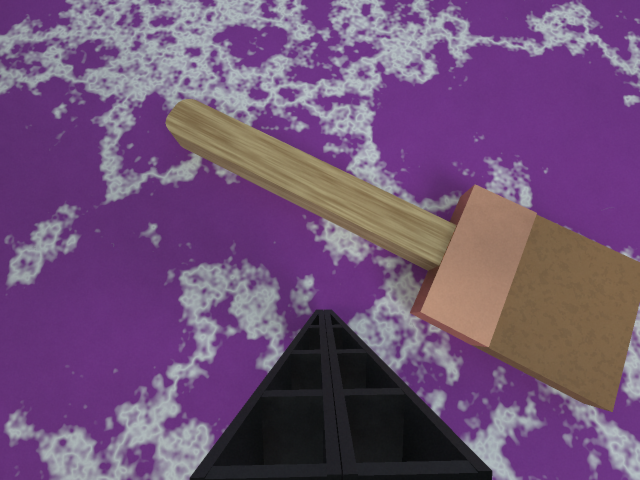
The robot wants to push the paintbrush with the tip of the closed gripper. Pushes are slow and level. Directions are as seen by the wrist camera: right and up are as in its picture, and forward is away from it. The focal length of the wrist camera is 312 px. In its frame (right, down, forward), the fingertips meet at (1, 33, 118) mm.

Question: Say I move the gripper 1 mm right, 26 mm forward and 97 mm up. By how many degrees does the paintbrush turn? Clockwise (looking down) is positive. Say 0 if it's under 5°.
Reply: 27
